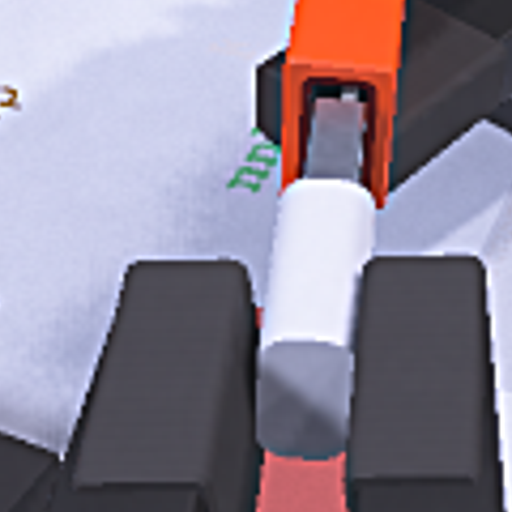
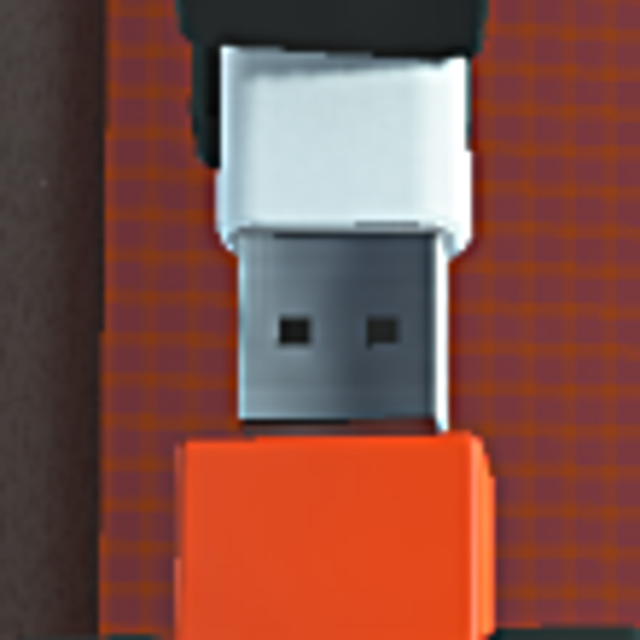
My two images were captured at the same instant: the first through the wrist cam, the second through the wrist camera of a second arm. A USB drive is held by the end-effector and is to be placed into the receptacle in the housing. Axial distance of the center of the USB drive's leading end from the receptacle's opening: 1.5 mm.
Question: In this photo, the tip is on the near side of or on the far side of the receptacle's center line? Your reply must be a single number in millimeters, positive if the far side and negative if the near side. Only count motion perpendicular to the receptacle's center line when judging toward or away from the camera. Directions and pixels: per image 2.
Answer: -0.2
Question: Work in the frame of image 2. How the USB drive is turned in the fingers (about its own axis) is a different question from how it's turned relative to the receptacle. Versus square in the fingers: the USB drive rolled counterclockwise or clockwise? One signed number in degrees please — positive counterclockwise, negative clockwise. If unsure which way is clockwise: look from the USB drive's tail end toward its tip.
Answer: -8
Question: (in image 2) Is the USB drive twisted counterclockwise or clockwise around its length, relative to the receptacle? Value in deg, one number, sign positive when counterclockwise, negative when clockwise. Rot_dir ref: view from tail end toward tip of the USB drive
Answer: 0
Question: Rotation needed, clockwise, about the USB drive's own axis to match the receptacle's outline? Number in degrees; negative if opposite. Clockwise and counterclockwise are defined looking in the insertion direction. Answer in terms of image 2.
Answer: 0
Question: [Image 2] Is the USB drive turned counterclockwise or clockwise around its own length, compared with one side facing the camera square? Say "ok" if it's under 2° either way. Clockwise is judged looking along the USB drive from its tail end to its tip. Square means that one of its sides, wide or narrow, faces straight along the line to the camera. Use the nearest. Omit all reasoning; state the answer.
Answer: clockwise
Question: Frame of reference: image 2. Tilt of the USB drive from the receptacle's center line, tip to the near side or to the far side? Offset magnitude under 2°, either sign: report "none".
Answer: none
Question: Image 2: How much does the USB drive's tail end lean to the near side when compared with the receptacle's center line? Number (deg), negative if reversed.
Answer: 0
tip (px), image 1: [337, 148]
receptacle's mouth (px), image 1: [336, 139]
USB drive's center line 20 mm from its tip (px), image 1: [318, 305]
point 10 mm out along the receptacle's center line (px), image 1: [327, 212]
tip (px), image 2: [343, 432]
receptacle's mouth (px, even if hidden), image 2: [340, 458]
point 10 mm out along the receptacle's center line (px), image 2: [341, 300]
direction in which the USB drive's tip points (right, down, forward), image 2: [0.03, 0.98, -0.20]
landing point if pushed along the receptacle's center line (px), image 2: [342, 457]
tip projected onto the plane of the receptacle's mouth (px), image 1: [338, 138]
